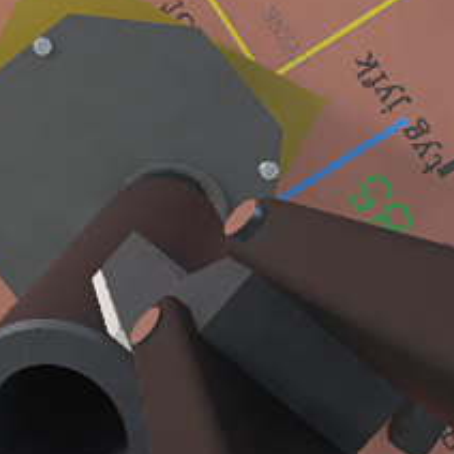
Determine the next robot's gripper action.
Tilt the held tube's back end 16 deg right, pivoting on its leading end. Move the held tube 16 mm right and 14 mm down in the image. Then slide it straight in.
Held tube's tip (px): (161, 240)
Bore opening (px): (170, 218)
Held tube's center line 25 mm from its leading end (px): (145, 269)
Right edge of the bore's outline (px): (217, 219)
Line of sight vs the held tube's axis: 17 deg
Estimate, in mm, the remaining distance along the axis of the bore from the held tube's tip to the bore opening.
Can't tell exactly when looking along the axis: probably 77 to 109 mm. A side view would help.
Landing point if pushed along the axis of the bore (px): (126, 179)
